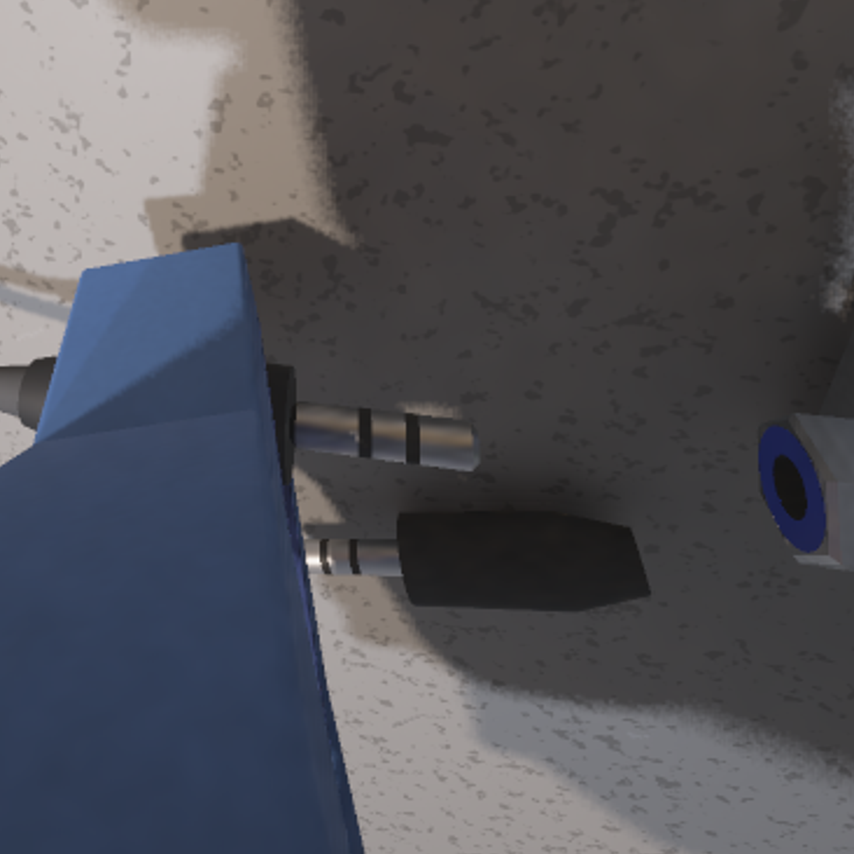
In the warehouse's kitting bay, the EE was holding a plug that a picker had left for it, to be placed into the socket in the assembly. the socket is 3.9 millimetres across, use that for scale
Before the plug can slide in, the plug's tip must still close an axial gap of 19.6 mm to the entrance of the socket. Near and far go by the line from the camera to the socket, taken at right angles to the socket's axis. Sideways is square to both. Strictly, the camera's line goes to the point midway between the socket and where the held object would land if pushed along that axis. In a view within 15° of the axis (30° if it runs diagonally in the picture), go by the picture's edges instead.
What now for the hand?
It's lined up and straight, so push it straight in.
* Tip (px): [477, 446]
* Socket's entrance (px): [790, 486]
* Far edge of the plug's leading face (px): [475, 446]
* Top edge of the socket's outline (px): [782, 454]
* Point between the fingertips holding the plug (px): [193, 372]
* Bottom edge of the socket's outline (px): [797, 520]
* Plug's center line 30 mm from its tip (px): [107, 400]
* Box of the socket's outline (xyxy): [773, 454, 807, 520]
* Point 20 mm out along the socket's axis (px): [471, 445]
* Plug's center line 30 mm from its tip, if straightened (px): [108, 398]
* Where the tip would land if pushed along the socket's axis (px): [789, 486]
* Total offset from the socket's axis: 0.1 mm
